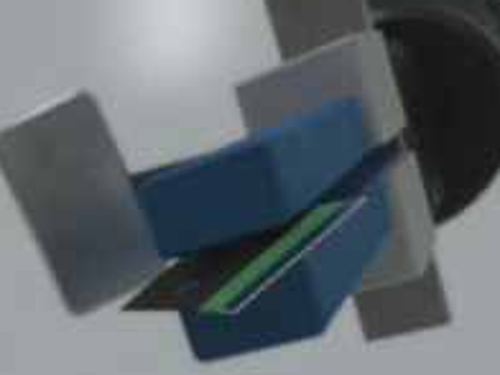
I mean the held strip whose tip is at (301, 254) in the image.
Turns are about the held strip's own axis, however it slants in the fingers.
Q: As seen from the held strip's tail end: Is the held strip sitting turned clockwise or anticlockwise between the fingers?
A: clockwise

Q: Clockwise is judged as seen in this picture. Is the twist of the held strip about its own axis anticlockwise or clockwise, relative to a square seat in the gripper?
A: anticlockwise

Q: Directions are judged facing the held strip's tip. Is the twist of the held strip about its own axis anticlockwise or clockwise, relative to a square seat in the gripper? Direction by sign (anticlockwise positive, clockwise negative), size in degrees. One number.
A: +16

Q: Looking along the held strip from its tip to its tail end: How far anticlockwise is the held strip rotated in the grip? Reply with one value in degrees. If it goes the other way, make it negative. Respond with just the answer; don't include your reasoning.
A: +16
